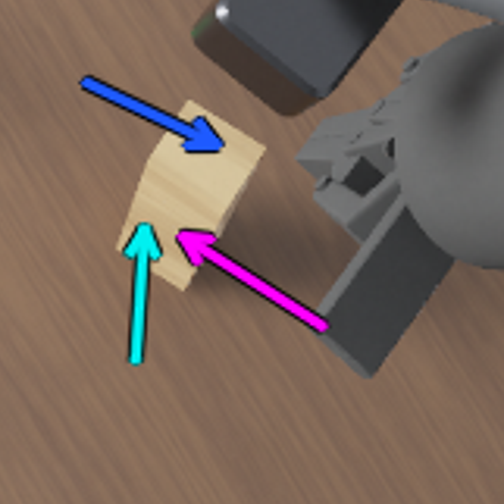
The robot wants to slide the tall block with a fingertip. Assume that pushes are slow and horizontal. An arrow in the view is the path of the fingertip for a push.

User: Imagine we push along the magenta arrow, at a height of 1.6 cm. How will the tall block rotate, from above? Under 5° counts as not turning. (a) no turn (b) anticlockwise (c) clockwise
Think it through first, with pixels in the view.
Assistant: The push goes from (322, 326) to (183, 236).
In the view, it goes mostly left.
The center of mass is at (186, 201). Projected to the push's height, it's at (173, 230).
The push's line passes through the center of mass.
Pushing left, through the center of mass, slides it with almost no turn.
Answer: a
